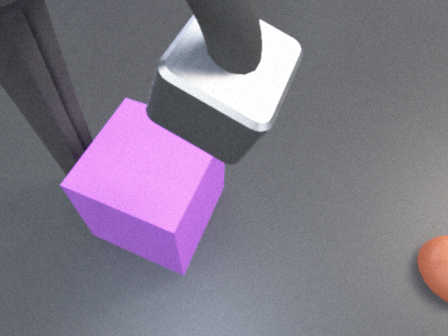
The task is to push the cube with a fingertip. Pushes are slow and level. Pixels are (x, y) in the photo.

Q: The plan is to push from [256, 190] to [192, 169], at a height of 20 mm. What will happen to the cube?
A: It slides, and turns counterclockwise by about 20° (seen from above).
